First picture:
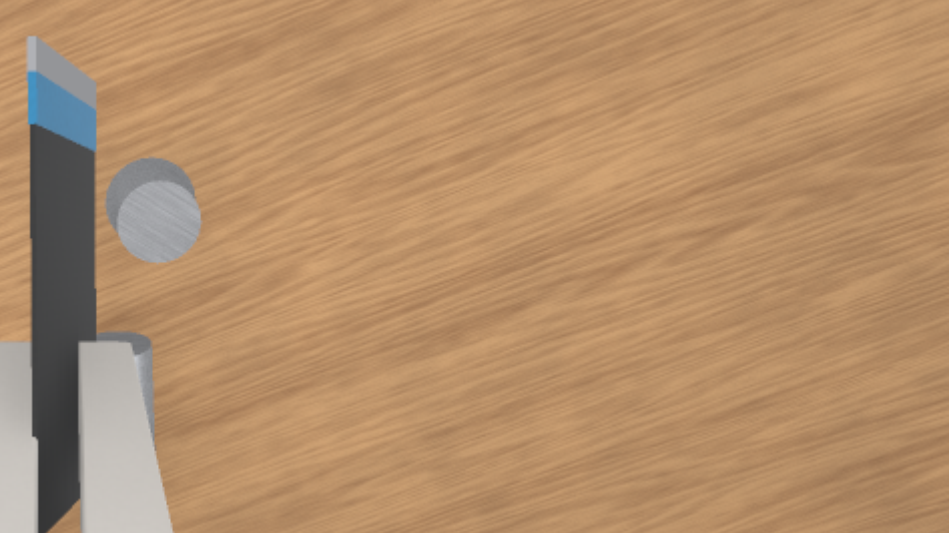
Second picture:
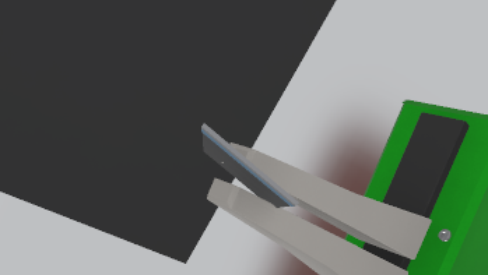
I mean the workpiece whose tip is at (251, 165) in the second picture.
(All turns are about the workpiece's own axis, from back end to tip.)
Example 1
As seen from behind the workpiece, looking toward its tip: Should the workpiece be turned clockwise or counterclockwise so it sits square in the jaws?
Clockwise
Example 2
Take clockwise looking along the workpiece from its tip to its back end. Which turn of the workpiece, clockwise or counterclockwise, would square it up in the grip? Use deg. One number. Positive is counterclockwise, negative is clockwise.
16.0
